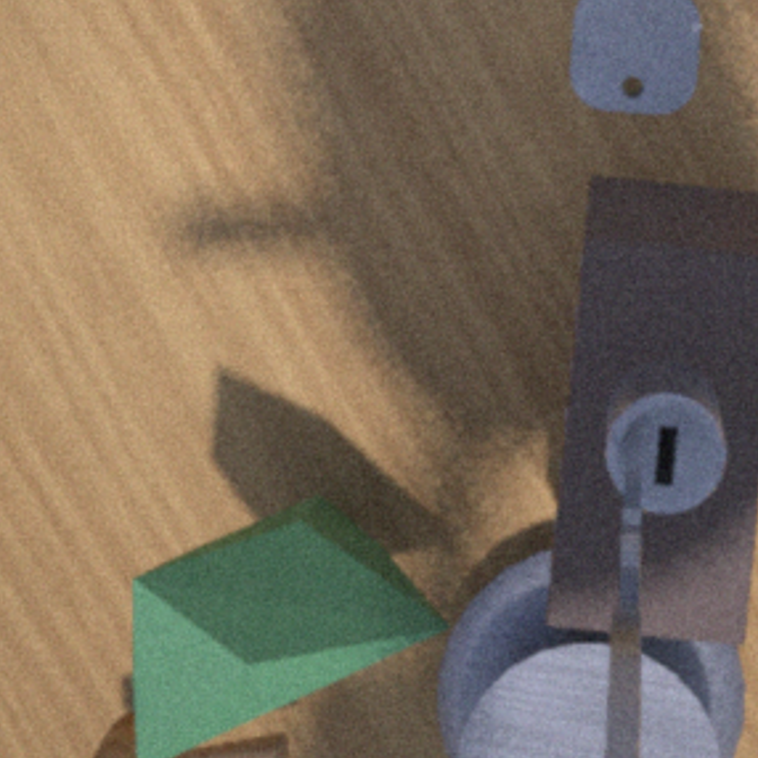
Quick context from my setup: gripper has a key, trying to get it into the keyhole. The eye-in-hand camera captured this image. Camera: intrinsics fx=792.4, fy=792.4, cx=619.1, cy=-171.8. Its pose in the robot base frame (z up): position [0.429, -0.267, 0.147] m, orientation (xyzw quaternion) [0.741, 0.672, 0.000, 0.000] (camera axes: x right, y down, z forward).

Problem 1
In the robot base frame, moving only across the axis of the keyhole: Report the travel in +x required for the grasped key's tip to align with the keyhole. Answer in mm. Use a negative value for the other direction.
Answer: 1.0
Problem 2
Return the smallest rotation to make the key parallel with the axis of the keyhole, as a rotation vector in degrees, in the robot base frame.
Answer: [-5, -21, 0]
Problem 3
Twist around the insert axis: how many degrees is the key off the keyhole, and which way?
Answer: 6°, counterclockwise
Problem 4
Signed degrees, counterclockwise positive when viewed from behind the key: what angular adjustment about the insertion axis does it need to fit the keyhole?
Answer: -6
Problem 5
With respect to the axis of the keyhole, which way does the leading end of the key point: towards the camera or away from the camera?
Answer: towards
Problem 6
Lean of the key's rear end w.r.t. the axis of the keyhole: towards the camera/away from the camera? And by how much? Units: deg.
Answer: away, 21°
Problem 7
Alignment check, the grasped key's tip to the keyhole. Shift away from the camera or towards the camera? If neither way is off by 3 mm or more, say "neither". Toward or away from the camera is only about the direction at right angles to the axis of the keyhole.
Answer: neither
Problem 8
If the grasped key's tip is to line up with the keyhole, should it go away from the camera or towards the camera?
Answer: away
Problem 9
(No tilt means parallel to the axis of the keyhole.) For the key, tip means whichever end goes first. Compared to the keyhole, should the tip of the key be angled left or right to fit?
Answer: Left.
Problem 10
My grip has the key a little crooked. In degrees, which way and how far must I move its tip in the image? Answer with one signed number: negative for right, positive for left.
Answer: 4°
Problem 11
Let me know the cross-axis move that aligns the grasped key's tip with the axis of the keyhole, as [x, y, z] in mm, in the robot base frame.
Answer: [1.0, 4.8, 0.0]
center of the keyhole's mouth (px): [666, 455]
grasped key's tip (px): [633, 471]
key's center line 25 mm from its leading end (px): [625, 718]
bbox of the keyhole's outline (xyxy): [653, 425, 678, 486]
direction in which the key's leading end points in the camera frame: [0.05, -0.36, 0.93]
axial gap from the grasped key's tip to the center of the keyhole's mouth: 3.6 mm
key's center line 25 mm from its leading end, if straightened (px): [637, 654]
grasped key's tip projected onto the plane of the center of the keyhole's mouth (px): [633, 452]
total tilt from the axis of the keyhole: 22°
